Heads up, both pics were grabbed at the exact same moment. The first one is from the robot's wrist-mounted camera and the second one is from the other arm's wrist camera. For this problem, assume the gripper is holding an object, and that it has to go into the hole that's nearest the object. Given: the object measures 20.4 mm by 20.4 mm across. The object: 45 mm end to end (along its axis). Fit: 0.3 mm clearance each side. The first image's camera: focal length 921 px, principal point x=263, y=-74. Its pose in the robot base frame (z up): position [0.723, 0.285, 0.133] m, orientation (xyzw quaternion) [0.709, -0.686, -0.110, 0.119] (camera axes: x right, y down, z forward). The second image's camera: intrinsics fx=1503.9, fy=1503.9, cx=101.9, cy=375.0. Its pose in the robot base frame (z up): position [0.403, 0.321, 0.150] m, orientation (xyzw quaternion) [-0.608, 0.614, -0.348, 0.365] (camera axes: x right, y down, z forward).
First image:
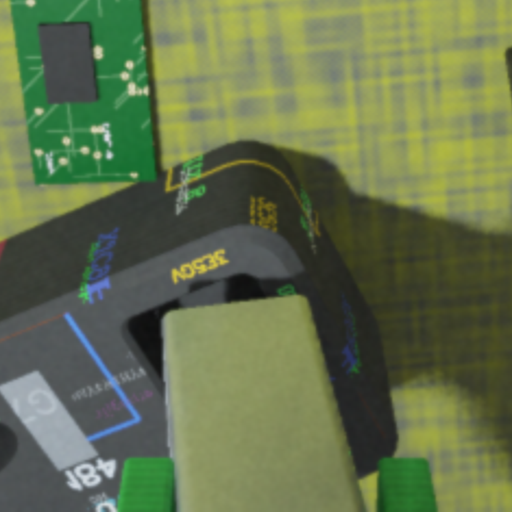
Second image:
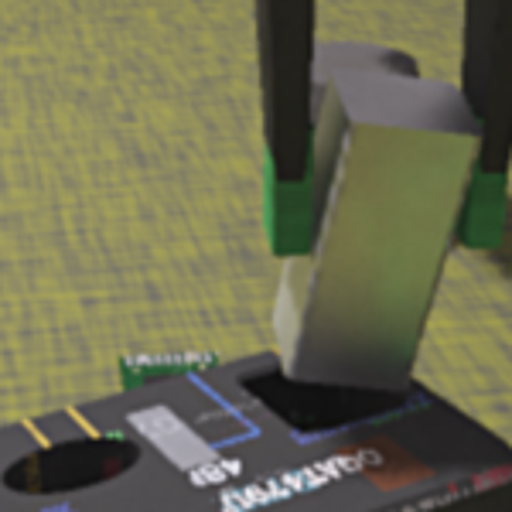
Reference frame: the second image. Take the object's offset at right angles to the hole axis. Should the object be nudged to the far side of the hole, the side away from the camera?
No

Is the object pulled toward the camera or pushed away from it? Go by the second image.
pushed

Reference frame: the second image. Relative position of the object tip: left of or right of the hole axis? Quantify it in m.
right, 0.002 m

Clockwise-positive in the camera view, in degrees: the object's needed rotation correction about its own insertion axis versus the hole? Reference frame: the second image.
-26°

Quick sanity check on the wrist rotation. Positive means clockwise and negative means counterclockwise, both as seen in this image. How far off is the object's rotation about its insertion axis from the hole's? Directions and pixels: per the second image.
26°

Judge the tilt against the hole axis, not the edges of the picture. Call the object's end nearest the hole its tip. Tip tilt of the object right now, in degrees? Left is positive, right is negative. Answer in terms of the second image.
+10°

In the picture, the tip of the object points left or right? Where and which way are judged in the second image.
left

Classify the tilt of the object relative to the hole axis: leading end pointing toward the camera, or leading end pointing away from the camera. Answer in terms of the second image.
away

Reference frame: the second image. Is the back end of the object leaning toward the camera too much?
Yes

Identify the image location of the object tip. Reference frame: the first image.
x=236, y=357

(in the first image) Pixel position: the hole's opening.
x=217, y=351

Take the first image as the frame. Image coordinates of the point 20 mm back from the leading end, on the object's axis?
x=259, y=490

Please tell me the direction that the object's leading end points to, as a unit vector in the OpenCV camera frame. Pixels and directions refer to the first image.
[-0.17, -0.38, 0.91]

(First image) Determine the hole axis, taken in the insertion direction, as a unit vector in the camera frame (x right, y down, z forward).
[-0.01, -0.32, 0.95]

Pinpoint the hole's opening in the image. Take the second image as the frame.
x=322, y=389

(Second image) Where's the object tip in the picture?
x=338, y=351

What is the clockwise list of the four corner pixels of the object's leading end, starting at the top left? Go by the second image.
x=271, y=313, x=386, y=325, x=410, y=392, x=286, y=379

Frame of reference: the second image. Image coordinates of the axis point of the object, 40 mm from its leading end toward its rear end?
x=397, y=131

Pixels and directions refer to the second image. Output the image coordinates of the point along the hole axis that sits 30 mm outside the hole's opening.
x=331, y=222

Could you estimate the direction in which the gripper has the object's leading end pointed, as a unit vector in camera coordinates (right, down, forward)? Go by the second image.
[-0.14, 0.83, 0.55]

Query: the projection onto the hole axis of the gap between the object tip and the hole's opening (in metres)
0.005 m

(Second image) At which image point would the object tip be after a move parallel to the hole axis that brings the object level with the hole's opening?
x=336, y=377

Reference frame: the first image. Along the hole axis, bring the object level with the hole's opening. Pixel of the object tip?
x=237, y=331
